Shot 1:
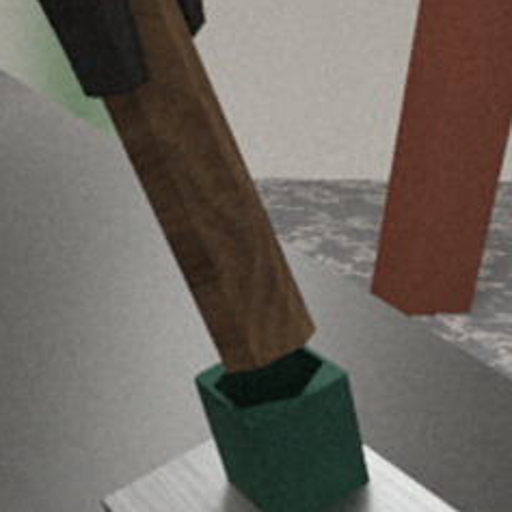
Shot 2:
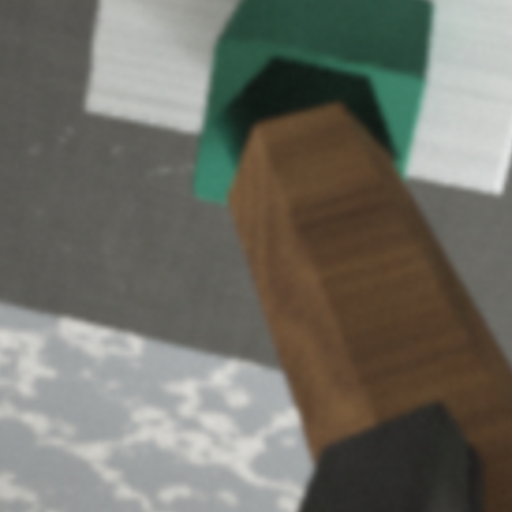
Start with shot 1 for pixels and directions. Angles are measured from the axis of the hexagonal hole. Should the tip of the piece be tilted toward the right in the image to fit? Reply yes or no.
no
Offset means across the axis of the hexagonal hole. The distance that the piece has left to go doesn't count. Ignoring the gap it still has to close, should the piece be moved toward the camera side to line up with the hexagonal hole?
Yes
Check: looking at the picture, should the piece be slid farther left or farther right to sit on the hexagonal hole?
Farther left
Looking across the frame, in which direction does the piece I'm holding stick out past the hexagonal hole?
To the right.
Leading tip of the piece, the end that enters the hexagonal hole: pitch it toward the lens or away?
Away
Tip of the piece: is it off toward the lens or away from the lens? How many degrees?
Toward the lens, 20°
